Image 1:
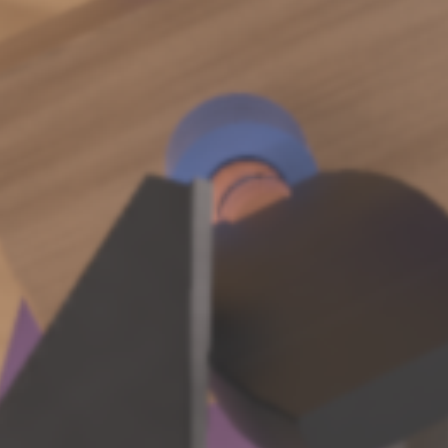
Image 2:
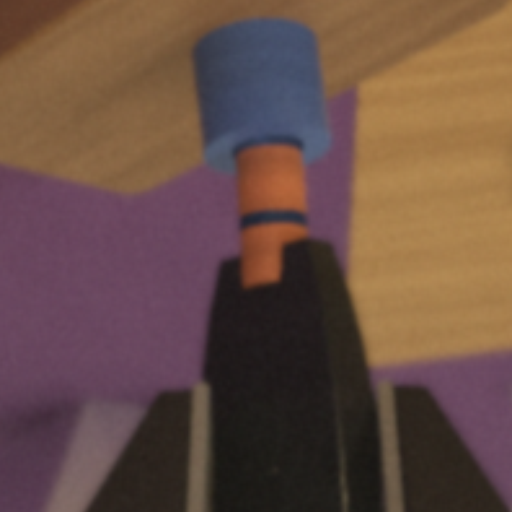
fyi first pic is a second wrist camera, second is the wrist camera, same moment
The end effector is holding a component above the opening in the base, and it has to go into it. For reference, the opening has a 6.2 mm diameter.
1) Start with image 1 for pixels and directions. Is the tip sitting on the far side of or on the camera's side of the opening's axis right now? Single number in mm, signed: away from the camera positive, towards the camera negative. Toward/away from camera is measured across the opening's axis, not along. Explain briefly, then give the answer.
Image 1: tip at (246, 200), opening at (246, 198)
Image 2: tip at (268, 155), opening at (267, 150)
Let g be the gap along the axis, d the offset away from image 1's camera, and s the offset to the right in image 1
s ≈ 0.0 mm
In image 1 it looks 0.2 mm out along the axis: 0.28 g + 0.96 d = 0.2
In image 2 it looks 0.4 mm out along the axis: 0.92 g - 0.34 d + 0.19 s = 0.4
Solving: g = 0.5 mm, d = 0.1 mm
Final answer: 0.1

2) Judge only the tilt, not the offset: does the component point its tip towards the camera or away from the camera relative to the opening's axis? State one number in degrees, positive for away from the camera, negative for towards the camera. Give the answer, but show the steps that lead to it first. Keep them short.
Tip at (246, 200)
30 mm back along its center line: (332, 308)
If it were straight, that would be at (283, 351)
The difference has a component of 27.6 px towards the camera
At about 17.26 px/mm, that's 27.6 / 17.26 = 1.6 mm
Its tail end leans asin(1.6 / 30) = 3° that way, so its tip points away from the camera
Final answer: 3
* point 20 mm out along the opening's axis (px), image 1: (268, 289)
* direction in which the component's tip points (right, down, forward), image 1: [-0.17, -0.19, 0.97]
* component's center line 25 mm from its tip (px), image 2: (287, 453)
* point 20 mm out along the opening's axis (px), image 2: (298, 381)
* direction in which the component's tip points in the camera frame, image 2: [-0.06, -0.99, 0.14]
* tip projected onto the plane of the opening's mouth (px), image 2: (268, 149)
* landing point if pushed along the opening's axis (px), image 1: (245, 198)

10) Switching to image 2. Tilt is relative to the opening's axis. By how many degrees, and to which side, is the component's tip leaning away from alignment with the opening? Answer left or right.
4 degrees, right

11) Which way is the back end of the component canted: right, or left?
It's canted left.
